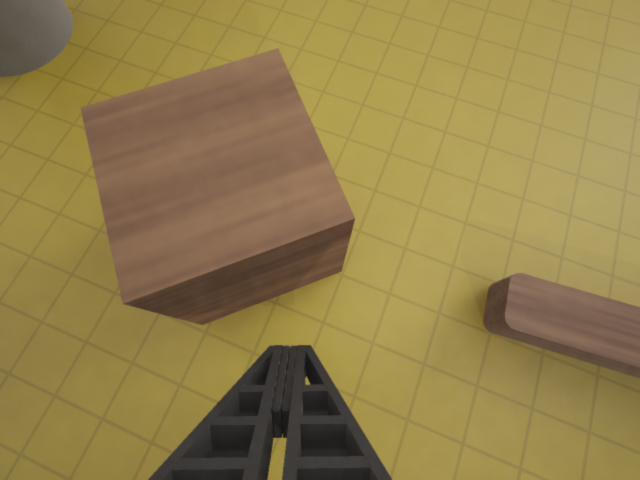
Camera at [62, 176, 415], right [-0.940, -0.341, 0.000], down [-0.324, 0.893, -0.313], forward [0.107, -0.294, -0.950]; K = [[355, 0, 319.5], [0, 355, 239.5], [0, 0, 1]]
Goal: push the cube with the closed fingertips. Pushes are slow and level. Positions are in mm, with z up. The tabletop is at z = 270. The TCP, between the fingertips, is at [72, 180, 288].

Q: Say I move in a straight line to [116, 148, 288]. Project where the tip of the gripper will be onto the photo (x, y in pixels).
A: [212, 233]

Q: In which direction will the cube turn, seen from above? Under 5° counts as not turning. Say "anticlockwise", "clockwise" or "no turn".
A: clockwise

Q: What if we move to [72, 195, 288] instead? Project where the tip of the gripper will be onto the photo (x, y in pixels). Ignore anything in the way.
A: [273, 402]

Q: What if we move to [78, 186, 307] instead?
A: [257, 372]

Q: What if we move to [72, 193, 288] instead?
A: [276, 396]

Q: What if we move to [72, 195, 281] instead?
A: [275, 401]

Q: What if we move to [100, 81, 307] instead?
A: [313, 73]
